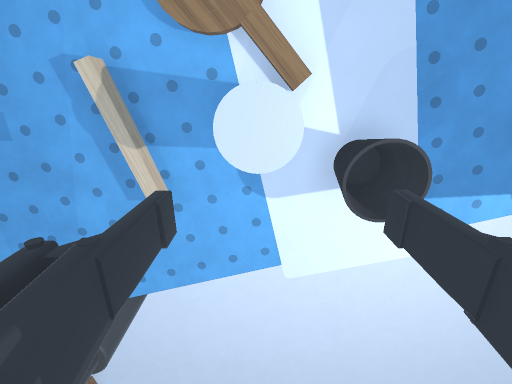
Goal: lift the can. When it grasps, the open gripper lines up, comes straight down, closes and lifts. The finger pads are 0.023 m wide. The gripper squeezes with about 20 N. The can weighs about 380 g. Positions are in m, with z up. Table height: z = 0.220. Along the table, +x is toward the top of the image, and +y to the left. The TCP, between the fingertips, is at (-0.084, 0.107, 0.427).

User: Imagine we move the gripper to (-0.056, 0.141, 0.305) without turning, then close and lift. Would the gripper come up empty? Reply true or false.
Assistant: true

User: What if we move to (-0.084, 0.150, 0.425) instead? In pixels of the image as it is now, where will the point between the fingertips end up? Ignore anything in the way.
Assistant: (194, 210)

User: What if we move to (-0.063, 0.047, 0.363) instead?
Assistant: (360, 147)

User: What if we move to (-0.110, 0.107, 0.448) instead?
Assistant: (281, 284)

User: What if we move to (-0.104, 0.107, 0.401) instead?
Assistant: (275, 224)
